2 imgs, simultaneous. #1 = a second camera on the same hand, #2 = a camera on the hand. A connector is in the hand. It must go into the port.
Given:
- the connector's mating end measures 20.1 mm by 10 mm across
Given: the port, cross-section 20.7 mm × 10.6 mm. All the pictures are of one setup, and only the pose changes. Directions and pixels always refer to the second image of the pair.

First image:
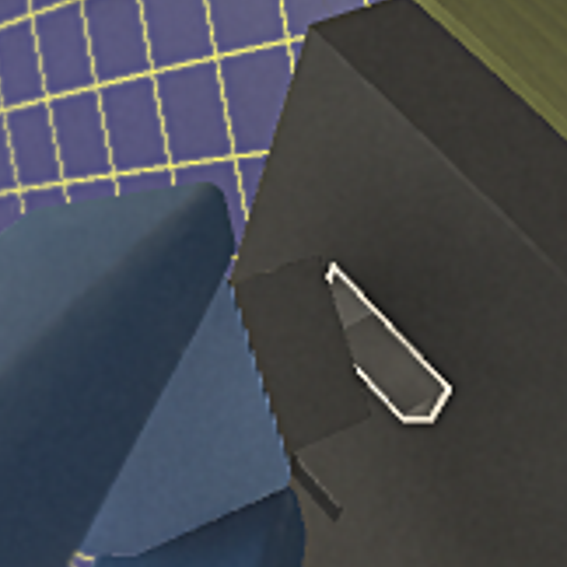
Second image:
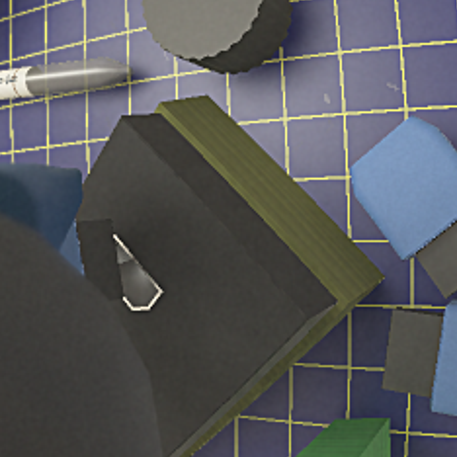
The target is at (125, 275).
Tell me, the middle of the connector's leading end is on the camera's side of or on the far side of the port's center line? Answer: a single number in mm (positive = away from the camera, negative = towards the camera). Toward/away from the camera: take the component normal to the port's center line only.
-1.9

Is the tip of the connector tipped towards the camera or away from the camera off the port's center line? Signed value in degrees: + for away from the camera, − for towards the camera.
-4.4

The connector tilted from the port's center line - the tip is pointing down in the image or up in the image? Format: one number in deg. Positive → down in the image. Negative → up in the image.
6.9
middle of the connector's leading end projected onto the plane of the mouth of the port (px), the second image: (125, 255)

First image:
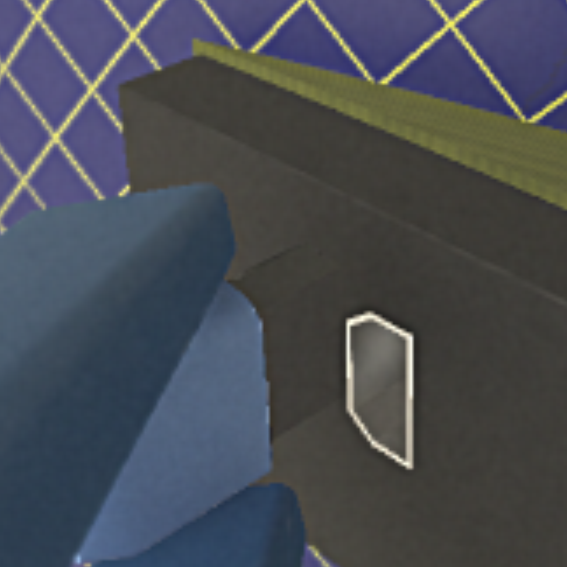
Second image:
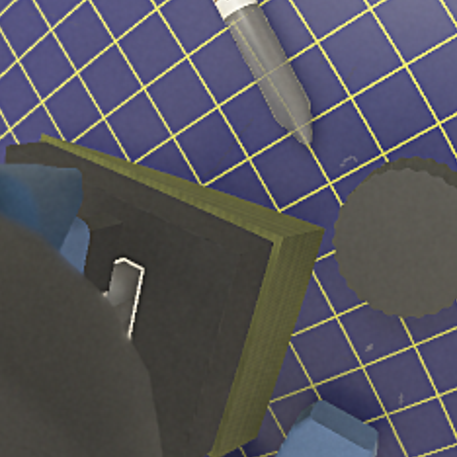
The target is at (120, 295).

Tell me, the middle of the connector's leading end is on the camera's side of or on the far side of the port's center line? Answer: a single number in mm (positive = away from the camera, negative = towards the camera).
-9.1

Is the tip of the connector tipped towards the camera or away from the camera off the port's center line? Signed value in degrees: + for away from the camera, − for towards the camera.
-3.6

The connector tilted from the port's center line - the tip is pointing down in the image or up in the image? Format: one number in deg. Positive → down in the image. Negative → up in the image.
-0.5
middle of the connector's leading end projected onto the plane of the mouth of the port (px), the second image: (128, 241)
